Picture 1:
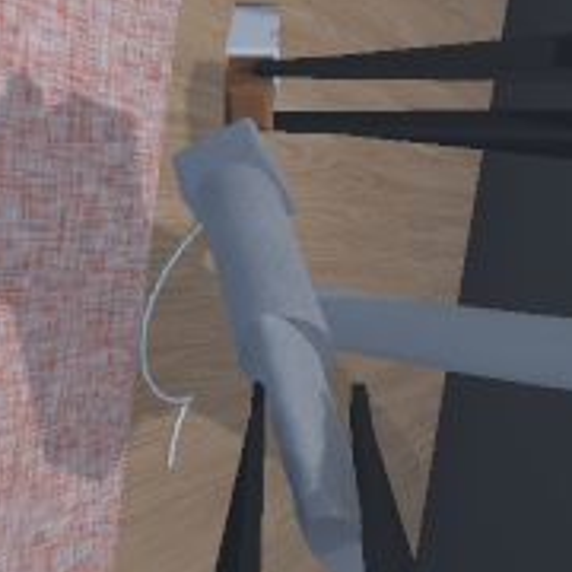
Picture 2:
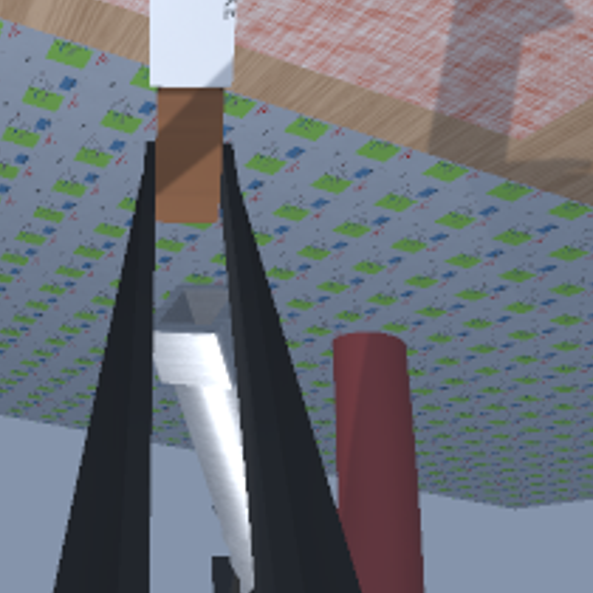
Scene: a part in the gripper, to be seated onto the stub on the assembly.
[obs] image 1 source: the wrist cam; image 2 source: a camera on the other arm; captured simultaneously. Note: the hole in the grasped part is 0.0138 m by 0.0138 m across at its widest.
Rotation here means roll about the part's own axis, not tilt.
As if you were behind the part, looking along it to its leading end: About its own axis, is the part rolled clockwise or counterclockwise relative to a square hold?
counterclockwise
